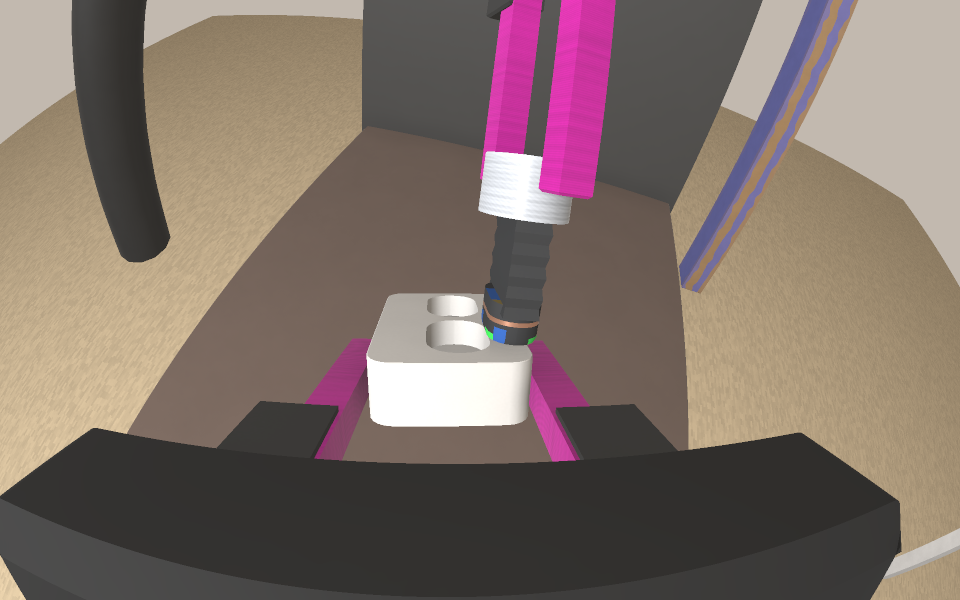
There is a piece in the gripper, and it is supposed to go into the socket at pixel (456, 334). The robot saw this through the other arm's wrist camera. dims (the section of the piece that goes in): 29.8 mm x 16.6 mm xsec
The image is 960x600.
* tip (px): [507, 329]
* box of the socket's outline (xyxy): [425, 320, 489, 352]
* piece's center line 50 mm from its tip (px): [527, 180]
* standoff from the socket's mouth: 2.0 mm
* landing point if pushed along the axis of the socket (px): [506, 334]
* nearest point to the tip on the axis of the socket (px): [457, 329]

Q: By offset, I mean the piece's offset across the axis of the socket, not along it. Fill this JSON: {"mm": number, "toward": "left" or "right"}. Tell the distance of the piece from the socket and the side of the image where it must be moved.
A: {"mm": 16.9, "toward": "left"}

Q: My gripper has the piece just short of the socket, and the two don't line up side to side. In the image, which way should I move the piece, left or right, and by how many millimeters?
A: Left, 16.9 mm

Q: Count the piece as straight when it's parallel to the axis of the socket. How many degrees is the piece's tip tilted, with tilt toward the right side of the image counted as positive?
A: -5.0°

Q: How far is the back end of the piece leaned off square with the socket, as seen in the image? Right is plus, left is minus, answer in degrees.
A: 5.0°

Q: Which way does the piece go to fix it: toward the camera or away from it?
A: Toward the camera, 2.0 mm.

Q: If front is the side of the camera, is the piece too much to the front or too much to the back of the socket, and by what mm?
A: Too much to the back, 2.0 mm.

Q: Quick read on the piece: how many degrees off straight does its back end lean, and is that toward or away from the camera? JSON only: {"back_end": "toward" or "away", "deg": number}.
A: {"back_end": "toward", "deg": 2.1}

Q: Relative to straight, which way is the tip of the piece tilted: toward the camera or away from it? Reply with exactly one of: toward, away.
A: away

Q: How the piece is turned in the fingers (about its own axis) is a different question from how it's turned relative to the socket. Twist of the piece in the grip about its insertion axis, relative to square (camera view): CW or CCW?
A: CW

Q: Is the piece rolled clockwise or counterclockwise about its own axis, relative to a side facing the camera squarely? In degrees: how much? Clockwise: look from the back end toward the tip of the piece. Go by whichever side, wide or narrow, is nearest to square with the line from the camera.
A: counterclockwise, 12.5°
